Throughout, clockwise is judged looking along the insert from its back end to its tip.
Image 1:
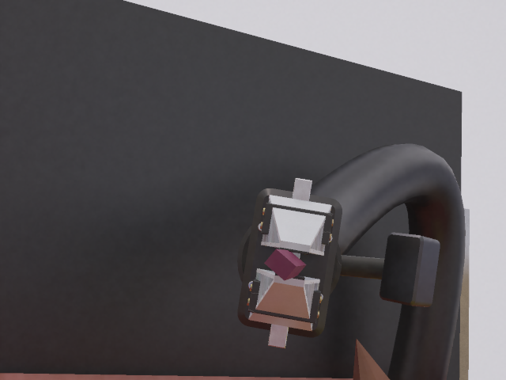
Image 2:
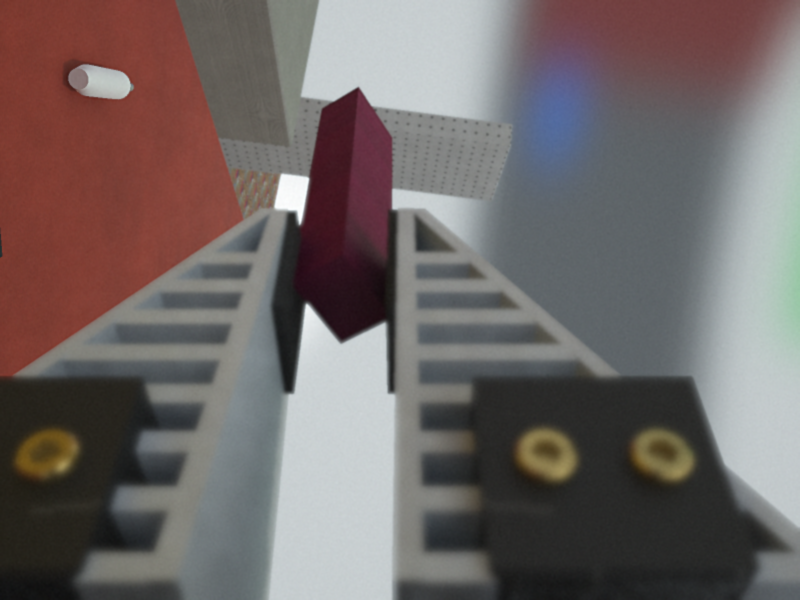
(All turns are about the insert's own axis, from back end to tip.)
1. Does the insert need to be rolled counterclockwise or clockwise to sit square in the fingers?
Clockwise
